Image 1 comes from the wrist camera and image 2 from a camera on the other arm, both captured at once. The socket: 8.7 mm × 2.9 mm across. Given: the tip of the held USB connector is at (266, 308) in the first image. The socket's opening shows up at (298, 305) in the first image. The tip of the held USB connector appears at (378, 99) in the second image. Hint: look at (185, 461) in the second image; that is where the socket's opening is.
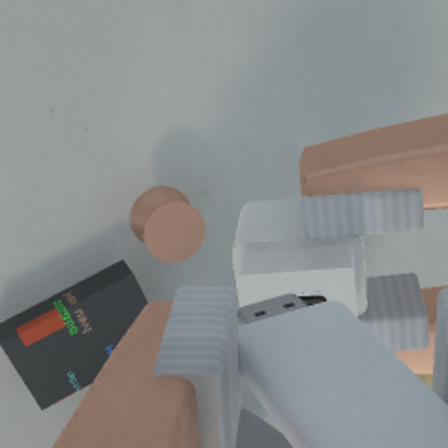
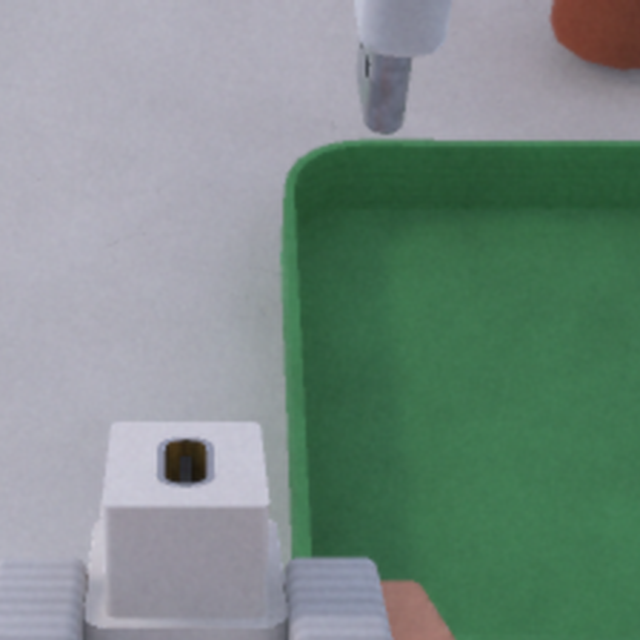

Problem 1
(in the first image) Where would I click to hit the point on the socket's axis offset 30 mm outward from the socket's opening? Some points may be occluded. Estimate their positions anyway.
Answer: (290, 420)

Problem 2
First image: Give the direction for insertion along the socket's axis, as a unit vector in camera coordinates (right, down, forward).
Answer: [0.00, -0.52, 0.85]

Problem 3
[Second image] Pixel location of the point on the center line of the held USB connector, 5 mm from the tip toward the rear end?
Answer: (388, 25)

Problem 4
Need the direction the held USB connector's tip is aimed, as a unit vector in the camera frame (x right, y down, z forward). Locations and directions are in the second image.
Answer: [-0.02, 0.62, 0.78]

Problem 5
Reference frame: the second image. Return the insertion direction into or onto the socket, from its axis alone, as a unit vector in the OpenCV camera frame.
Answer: [0.00, 0.88, 0.48]

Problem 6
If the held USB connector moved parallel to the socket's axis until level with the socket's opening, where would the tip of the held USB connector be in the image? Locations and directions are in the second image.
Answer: (359, 452)

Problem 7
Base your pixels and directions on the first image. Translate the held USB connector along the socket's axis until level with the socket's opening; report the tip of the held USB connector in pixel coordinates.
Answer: (276, 228)

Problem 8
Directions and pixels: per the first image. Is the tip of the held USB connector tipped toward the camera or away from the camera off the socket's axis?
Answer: Away

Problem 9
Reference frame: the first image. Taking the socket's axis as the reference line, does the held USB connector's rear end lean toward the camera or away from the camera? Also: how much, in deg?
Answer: Toward, 6 degrees

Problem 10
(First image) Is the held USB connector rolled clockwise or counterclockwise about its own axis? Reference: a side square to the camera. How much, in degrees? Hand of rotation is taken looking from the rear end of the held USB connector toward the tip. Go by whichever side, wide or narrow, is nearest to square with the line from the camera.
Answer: Clockwise, 28 degrees

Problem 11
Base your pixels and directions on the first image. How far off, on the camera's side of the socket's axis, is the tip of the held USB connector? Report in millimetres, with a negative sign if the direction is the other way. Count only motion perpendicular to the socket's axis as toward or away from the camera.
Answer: 11.8

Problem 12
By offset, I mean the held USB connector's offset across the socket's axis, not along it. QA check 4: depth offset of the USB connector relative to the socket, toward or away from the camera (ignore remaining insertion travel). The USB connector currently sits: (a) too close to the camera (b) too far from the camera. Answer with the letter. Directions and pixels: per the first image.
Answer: a

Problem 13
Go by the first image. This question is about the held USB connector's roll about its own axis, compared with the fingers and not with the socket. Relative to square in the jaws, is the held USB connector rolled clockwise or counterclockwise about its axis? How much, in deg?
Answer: Counterclockwise, 7 degrees
